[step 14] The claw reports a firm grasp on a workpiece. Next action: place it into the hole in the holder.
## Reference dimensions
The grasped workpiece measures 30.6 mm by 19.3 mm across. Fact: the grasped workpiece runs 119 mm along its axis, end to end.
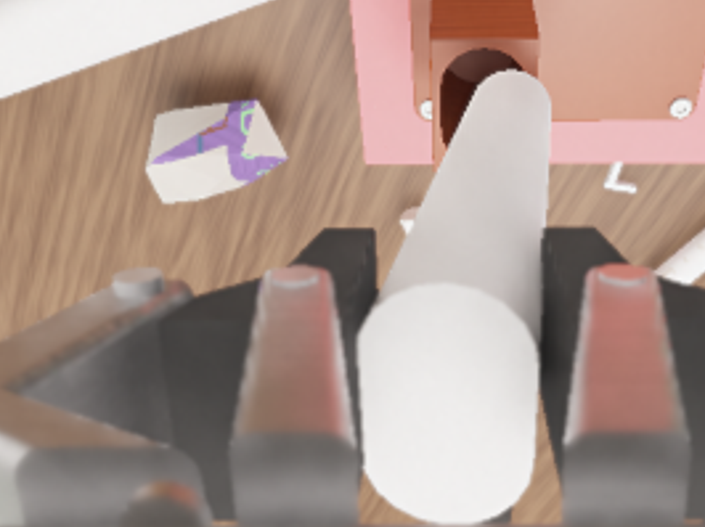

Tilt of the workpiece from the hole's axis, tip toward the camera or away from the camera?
Away
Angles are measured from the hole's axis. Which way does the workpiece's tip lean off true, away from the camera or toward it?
Away
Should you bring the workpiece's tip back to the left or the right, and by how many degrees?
The left, 5°
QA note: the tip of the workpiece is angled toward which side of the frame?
Right
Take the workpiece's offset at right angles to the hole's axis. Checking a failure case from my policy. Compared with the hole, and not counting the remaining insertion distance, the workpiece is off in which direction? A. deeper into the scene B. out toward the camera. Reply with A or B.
A
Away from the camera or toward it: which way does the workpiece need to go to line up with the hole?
toward
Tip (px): (509, 134)
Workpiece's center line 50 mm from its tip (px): (494, 202)
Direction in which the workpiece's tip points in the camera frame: [0.12, -0.40, 0.91]
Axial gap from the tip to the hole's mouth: 10.1 mm
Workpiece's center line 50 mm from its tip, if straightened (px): (523, 266)
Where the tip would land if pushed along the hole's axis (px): (507, 113)
